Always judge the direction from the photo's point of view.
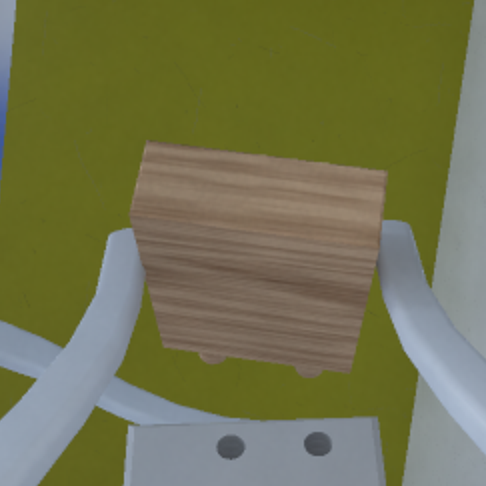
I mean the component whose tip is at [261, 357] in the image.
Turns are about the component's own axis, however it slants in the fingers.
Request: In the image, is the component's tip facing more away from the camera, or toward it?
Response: Away
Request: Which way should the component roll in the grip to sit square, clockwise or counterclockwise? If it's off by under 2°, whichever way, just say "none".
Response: Counterclockwise
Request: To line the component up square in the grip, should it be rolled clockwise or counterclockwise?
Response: Counterclockwise
